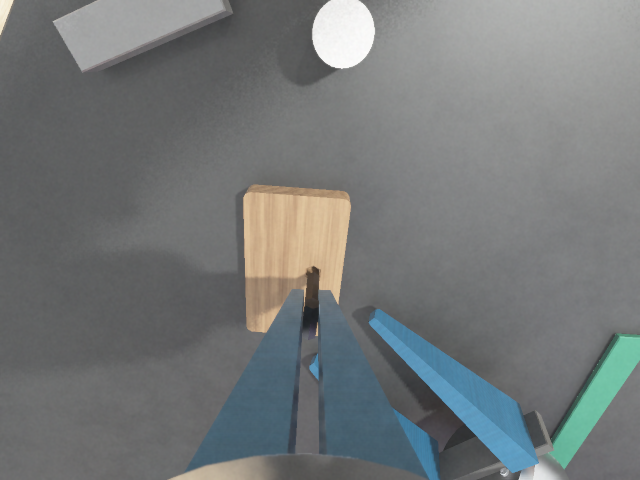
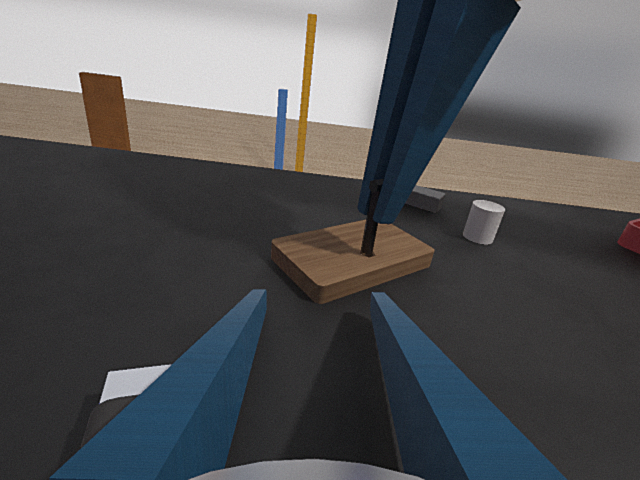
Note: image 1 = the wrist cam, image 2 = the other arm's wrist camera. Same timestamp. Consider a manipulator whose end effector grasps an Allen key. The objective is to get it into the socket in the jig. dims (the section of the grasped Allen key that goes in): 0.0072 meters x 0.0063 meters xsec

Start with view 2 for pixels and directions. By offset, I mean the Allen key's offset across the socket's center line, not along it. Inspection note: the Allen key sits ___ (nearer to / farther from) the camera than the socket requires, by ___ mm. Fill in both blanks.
Nearer to, 1.4 mm
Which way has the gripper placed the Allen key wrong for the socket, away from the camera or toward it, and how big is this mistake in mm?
Toward the camera, 1.4 mm.
